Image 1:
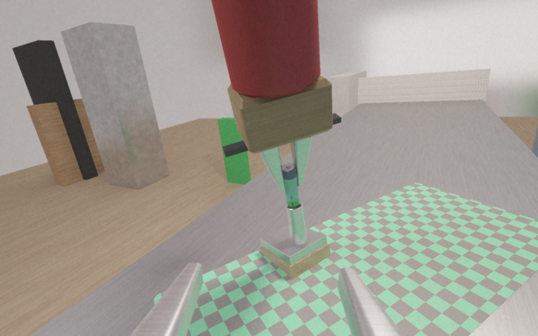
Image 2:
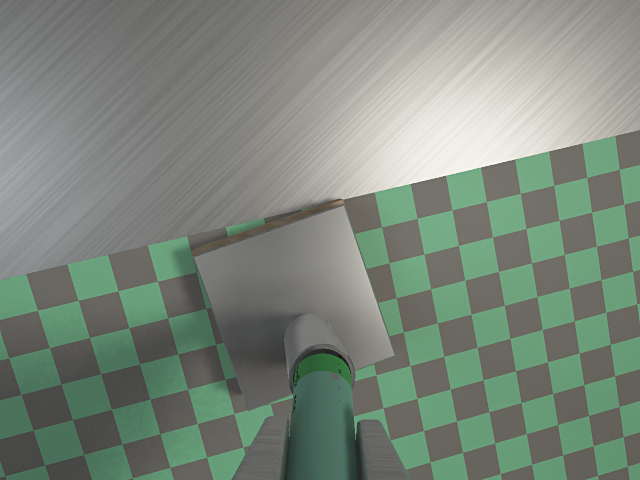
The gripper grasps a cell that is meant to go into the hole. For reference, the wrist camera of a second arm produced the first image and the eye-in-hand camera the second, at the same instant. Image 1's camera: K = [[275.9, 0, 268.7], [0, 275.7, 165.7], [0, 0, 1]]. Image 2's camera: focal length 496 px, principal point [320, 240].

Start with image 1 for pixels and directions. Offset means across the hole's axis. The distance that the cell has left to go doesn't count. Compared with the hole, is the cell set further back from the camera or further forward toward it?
Further back
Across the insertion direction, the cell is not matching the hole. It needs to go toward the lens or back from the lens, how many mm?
Toward the lens, 1.4 mm.
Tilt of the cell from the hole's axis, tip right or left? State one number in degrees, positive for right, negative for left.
-0.3
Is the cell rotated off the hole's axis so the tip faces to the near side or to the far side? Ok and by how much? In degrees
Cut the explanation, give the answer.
Far side, 20.9 degrees
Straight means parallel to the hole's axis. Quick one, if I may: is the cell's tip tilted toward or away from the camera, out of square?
Away
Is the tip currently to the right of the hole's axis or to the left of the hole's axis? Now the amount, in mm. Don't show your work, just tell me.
Left, 0.7 mm
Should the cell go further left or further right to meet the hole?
right
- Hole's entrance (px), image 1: [294, 205]
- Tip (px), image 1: [293, 202]
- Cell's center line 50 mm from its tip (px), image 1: [288, 167]
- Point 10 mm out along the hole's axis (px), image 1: [293, 197]
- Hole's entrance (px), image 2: [322, 377]
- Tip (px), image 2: [322, 376]
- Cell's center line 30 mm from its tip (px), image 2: [322, 470]
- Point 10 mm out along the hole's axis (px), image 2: [326, 390]
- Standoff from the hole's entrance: 3.7 mm
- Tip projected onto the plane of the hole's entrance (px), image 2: [321, 371]
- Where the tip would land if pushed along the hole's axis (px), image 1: [293, 205]
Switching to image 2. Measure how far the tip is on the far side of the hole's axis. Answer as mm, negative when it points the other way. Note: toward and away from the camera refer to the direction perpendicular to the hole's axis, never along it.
-1.5
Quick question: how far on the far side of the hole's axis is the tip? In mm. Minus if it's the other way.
-1.5
